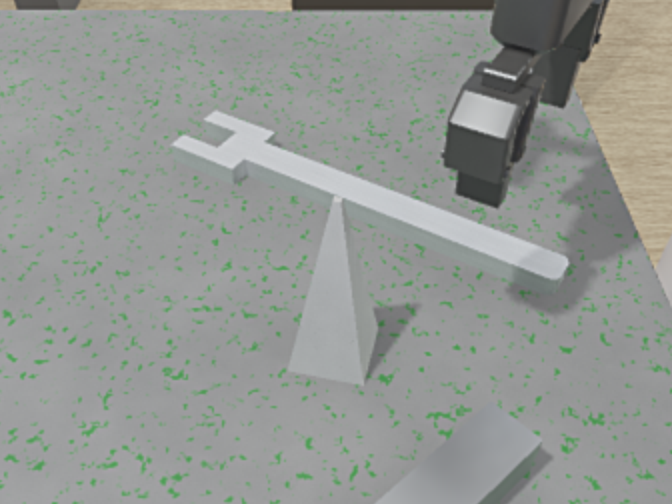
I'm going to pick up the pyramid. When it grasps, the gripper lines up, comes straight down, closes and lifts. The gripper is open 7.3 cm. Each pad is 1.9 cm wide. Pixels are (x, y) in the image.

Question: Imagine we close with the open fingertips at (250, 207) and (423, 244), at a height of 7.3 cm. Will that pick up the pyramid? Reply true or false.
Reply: true
